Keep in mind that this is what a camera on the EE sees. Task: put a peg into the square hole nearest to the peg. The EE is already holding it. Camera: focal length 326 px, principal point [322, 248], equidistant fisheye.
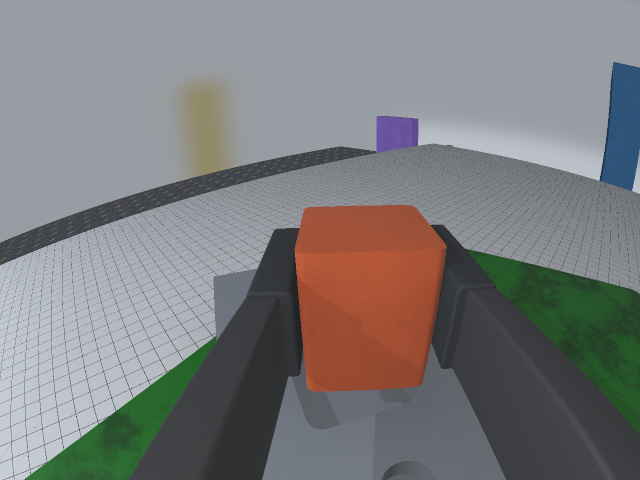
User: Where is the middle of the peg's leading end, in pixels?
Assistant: [362, 351]

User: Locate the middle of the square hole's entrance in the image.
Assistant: [348, 373]

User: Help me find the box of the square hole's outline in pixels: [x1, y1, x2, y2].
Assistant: [282, 327, 424, 433]

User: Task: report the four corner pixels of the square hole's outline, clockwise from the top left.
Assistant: [282, 350], [375, 327], [424, 395], [311, 433]

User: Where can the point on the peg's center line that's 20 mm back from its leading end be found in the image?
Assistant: [363, 301]

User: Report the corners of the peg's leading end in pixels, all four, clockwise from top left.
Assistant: [311, 321], [403, 318], [424, 385], [306, 391]

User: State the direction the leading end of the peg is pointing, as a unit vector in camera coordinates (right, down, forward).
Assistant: [0.04, 0.91, 0.41]

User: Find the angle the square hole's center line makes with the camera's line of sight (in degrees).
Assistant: 41.5

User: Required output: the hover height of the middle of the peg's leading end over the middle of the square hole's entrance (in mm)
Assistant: 13

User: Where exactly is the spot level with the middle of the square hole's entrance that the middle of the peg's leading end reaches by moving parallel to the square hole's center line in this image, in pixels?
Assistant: [360, 375]

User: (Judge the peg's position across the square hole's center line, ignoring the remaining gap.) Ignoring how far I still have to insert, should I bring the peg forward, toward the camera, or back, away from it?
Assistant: I should bring it back.

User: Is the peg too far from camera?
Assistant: No

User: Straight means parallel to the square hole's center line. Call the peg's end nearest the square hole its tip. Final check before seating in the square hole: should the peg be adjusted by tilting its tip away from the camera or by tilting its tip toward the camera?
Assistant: It should be adjusted by tilting its tip 2.5° away from the camera.

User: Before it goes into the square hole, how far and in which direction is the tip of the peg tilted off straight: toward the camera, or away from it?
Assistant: 2.5° toward the camera

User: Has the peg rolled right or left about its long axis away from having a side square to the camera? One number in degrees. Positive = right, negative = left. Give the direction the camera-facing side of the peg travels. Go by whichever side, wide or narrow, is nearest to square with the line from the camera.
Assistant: 6.2

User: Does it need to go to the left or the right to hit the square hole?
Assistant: left

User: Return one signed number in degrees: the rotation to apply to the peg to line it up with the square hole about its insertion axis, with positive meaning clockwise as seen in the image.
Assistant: -18.7

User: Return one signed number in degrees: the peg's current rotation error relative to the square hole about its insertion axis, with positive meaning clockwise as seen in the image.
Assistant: 18.7

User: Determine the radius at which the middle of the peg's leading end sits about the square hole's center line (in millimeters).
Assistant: 4
